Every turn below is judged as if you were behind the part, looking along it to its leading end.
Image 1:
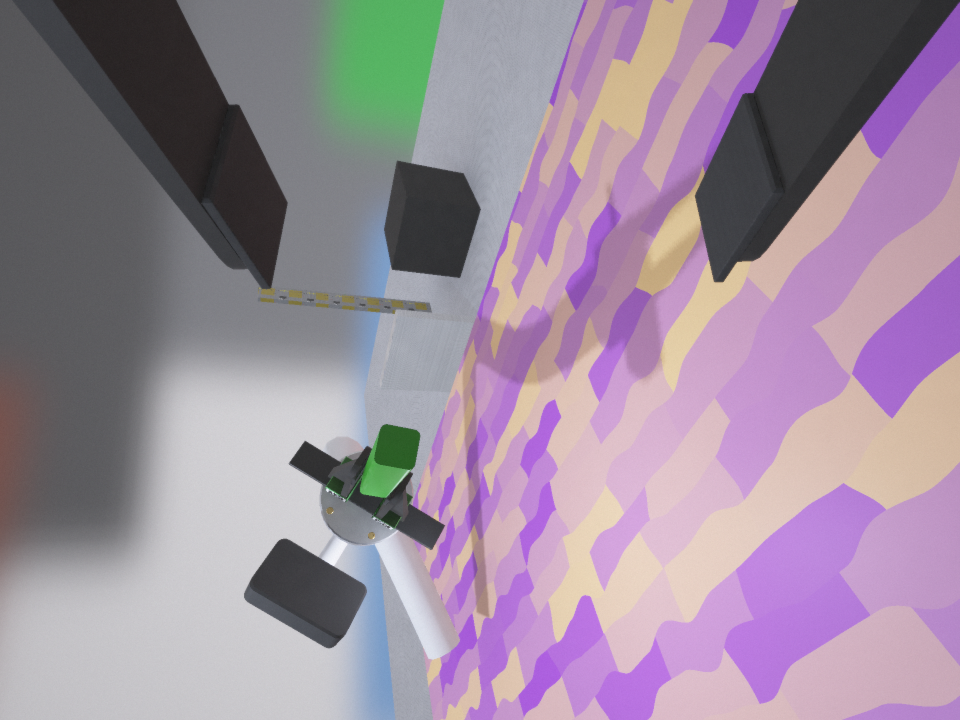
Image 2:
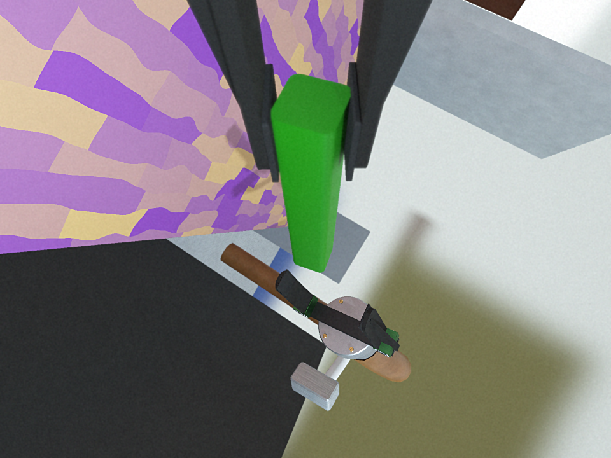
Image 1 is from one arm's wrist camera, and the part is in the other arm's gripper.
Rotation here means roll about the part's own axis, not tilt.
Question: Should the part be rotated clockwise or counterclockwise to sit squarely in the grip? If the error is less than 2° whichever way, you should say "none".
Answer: Counterclockwise

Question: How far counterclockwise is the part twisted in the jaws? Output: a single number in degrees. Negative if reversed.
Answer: -21

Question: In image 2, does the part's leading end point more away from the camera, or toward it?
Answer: Away

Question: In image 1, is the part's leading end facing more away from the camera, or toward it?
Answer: Toward
